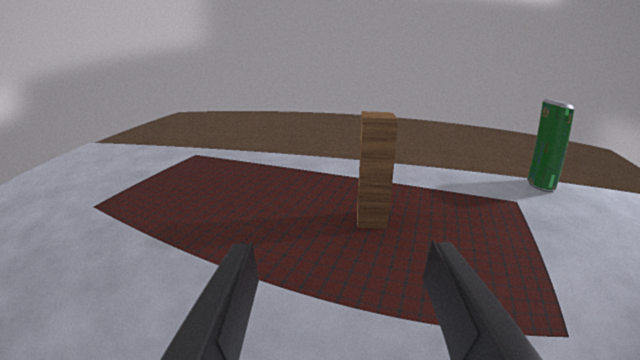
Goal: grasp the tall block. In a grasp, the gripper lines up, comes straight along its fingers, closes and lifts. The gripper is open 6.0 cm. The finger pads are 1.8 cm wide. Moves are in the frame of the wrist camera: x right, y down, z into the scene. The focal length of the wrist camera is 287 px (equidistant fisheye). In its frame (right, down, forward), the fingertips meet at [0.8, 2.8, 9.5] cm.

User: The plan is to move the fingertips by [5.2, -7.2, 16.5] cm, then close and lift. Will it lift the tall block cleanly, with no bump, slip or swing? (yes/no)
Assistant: yes
